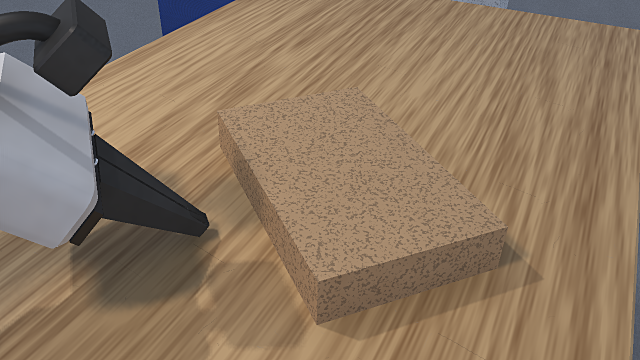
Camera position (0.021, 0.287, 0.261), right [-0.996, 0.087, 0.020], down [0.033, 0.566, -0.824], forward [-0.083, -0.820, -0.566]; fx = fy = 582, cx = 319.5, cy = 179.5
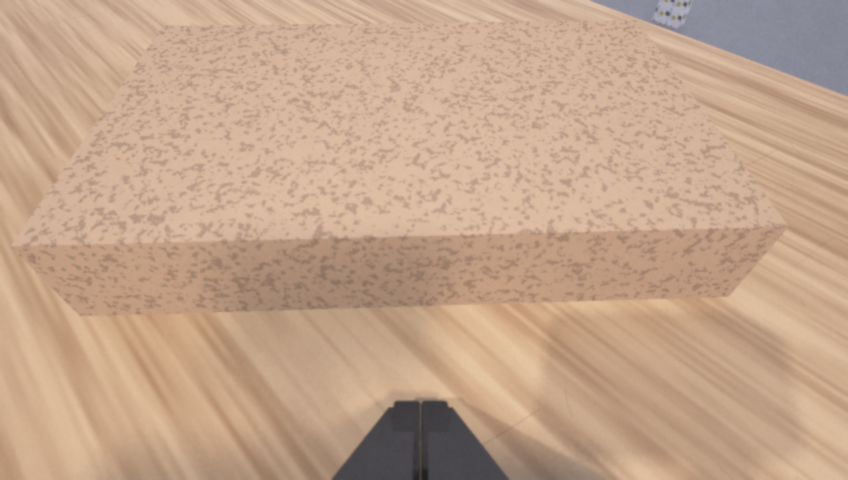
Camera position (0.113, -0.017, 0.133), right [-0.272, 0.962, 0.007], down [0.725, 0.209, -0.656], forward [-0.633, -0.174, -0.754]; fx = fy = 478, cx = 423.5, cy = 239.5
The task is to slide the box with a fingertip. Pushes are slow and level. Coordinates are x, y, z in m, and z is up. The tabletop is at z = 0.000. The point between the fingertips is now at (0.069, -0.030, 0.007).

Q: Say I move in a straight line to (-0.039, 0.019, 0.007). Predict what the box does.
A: It slides, and turns counterclockwise by about 20° (seen from above).

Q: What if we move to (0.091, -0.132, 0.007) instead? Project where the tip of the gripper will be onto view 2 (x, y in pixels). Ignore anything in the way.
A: (34, 396)
